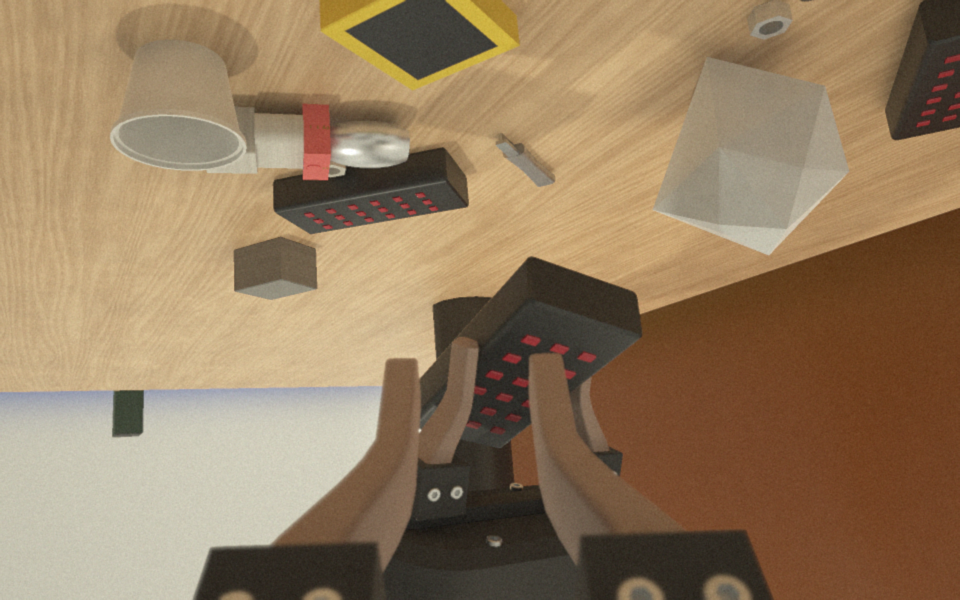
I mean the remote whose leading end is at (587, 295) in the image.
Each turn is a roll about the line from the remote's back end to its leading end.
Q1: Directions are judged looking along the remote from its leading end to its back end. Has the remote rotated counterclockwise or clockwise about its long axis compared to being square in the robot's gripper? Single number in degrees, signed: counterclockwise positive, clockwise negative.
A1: -16
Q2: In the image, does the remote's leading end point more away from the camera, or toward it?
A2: Toward
